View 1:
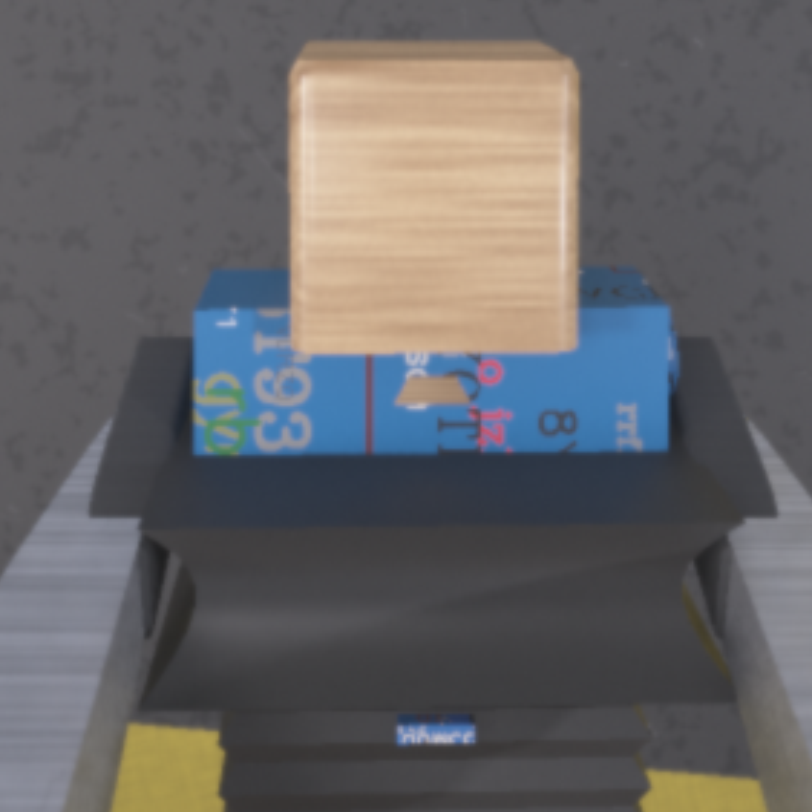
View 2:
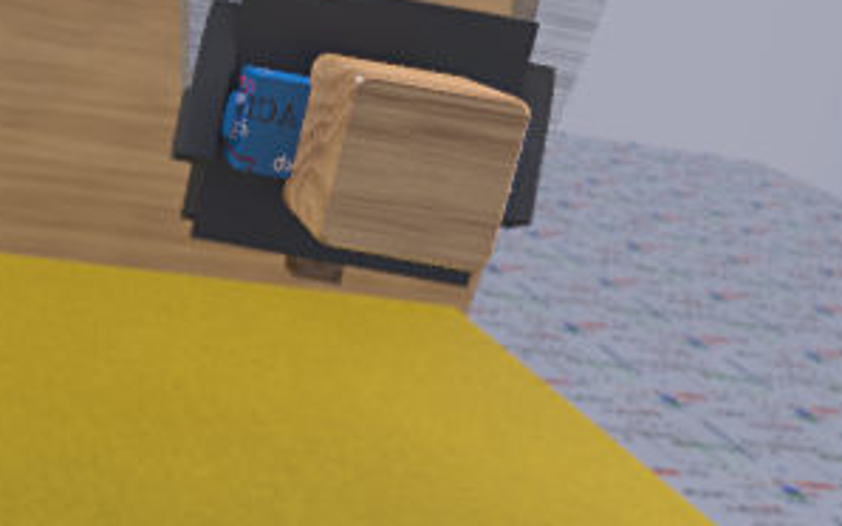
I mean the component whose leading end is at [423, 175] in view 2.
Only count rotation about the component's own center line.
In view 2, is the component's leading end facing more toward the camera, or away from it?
Toward
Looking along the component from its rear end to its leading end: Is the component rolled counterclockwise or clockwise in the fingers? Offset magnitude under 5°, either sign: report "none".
none
